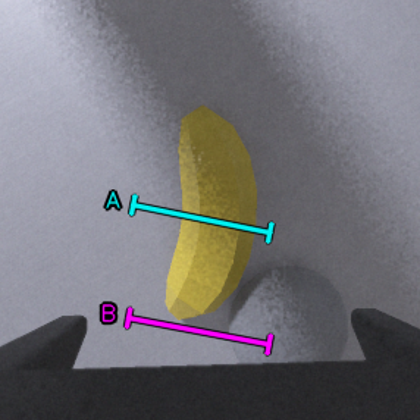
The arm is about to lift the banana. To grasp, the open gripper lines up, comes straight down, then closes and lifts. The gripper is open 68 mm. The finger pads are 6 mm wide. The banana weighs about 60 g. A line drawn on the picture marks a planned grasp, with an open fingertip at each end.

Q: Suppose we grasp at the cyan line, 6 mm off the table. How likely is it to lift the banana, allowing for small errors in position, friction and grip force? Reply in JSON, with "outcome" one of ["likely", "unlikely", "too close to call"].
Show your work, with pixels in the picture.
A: Open fingertips: [133, 205] and [269, 232]
Way in: clear.
The fingers overlap it by 25 mm from their tips.
Width at the pads: 34 mm
Once gripped, the pads press on it head-on.
Weight: about 60 g
Center of mass: [211, 219], 1 mm horizontally from the middle of where it's gripped
The pads can hold that.
Answer: {"outcome": "likely"}
